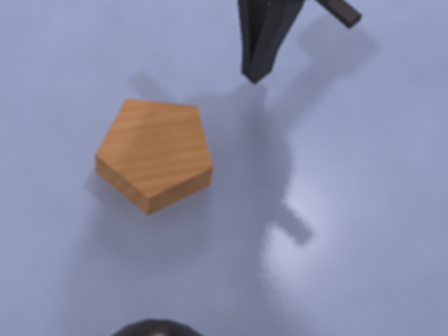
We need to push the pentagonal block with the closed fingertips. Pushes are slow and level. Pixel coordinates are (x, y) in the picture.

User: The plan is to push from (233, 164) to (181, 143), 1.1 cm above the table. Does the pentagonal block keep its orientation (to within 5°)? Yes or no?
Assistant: No
